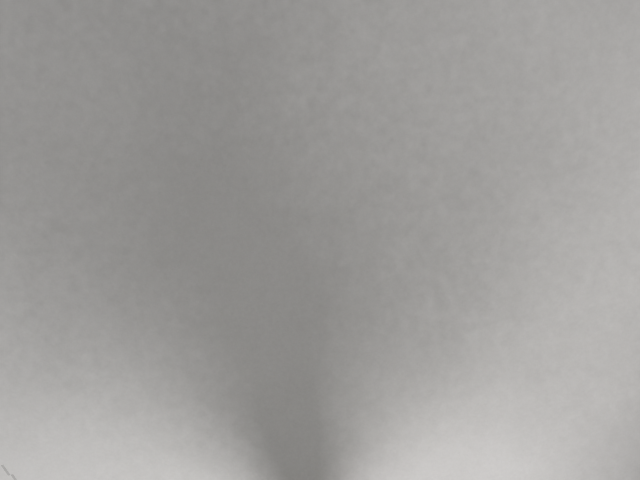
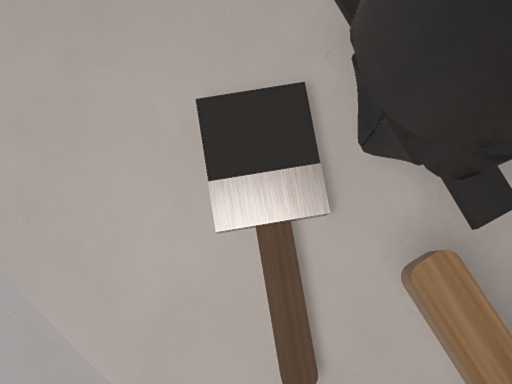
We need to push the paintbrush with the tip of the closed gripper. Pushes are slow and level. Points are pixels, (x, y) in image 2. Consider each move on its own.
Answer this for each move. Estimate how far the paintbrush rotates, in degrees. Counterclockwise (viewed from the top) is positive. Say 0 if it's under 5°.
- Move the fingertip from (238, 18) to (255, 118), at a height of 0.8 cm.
0
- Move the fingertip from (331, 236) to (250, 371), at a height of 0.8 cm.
-21
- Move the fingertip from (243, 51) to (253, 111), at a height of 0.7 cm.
0
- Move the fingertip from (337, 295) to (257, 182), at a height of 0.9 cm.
0
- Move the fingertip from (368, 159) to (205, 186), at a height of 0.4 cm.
40
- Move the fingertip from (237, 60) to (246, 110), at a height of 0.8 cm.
0
